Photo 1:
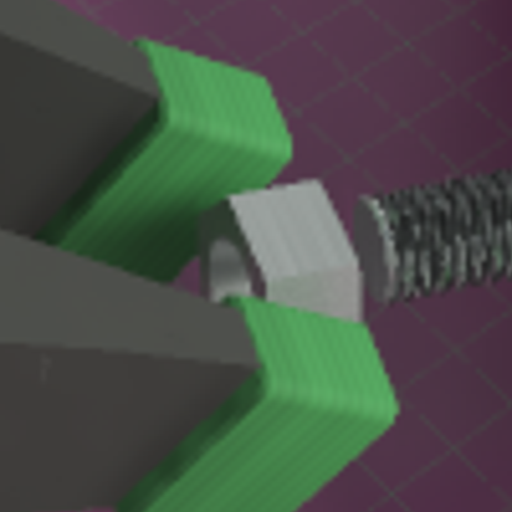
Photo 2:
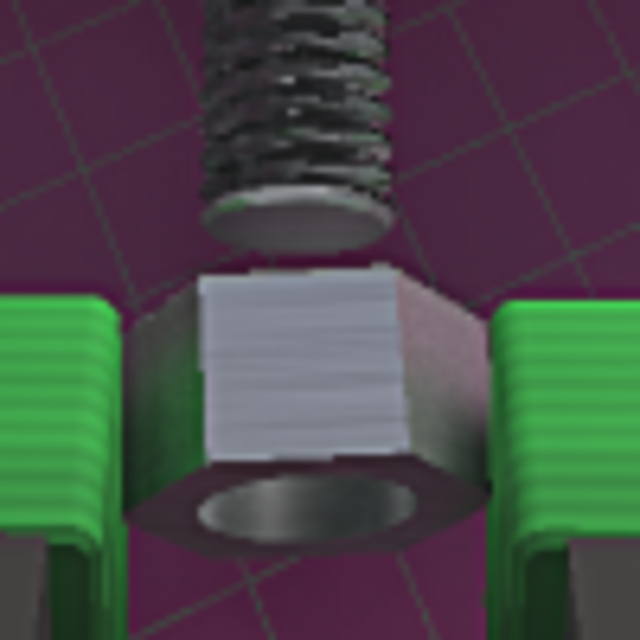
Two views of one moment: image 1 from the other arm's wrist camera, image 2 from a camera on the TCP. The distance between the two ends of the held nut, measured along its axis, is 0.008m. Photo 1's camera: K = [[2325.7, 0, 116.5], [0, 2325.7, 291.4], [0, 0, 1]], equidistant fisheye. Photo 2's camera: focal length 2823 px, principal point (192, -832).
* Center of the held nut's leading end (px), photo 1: (323, 278)
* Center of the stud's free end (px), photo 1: (370, 250)
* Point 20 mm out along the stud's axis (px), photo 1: (146, 294)
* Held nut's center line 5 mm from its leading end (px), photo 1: (270, 289)
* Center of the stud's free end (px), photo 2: (296, 228)
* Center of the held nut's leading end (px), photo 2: (297, 326)
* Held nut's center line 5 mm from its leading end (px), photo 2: (304, 432)
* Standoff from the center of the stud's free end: 4.0 mm
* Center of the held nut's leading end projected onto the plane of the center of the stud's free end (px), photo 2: (296, 244)
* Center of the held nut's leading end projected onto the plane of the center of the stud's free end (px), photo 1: (366, 270)

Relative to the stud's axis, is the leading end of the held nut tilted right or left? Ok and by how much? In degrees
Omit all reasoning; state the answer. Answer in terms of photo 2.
Left, 3°

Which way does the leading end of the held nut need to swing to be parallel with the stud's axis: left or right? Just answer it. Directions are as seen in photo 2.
Right

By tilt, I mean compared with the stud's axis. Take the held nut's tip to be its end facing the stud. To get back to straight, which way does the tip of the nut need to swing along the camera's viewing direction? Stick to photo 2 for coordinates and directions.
Toward the camera

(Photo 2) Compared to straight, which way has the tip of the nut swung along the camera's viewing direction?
Away from the camera

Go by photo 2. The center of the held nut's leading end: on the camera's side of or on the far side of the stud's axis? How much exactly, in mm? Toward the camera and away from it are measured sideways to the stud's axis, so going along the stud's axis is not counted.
Far side, 2.8 mm

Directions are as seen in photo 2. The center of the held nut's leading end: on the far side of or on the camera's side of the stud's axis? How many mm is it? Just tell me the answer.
Far side, 2.8 mm

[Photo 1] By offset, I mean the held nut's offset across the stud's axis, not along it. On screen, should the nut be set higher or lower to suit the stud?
higher

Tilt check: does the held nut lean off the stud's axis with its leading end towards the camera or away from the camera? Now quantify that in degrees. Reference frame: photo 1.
Away, 6°
